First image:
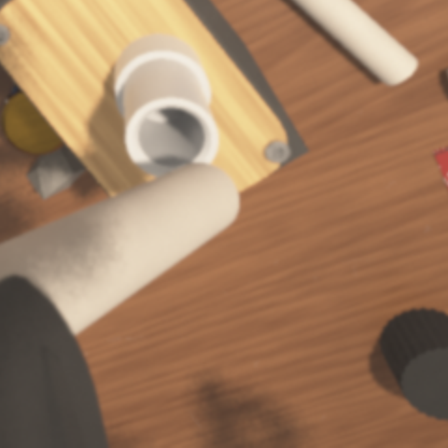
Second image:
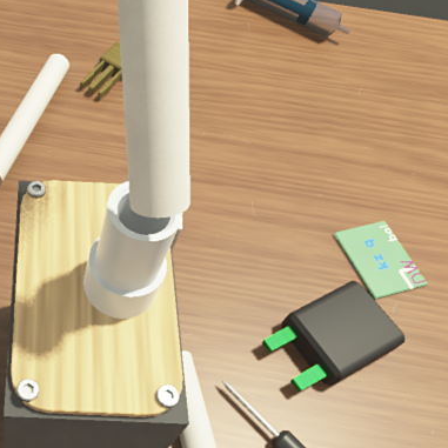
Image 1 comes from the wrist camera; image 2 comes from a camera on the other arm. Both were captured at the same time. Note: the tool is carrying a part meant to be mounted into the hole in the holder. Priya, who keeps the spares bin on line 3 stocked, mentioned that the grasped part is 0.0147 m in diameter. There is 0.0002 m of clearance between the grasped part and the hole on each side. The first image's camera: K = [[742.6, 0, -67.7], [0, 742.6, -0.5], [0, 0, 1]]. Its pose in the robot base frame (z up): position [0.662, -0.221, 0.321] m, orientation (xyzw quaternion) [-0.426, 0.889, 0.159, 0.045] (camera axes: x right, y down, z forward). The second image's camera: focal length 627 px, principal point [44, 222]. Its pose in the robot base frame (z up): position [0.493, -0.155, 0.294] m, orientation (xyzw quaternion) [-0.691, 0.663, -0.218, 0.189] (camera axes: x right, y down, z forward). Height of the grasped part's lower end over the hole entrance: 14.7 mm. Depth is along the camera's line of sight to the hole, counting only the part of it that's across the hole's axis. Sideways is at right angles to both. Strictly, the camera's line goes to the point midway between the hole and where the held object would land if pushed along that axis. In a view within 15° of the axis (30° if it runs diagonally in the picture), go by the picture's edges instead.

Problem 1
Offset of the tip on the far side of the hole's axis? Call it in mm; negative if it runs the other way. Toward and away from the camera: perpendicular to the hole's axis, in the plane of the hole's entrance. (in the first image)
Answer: 7.3

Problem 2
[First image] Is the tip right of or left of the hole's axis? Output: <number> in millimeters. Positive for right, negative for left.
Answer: 3.9

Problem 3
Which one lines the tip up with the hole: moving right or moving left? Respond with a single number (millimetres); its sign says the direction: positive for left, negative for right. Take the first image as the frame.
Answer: 3.9

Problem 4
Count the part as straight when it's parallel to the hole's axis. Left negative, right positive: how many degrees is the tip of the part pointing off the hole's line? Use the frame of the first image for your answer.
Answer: 20°

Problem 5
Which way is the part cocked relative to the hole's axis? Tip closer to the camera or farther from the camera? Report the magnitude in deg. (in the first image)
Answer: 21° farther
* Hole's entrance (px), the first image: [171, 139]
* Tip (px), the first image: [203, 196]
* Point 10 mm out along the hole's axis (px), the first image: [175, 158]
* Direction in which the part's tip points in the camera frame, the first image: [0.61, 0.03, 0.79]
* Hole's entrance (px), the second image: [144, 209]
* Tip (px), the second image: [159, 203]
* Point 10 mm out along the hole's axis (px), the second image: [151, 187]
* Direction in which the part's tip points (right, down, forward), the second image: [0.12, 0.87, 0.48]
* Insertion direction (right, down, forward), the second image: [-0.05, 0.55, 0.83]
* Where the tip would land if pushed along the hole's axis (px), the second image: [148, 234]
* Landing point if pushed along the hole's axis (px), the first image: [195, 165]
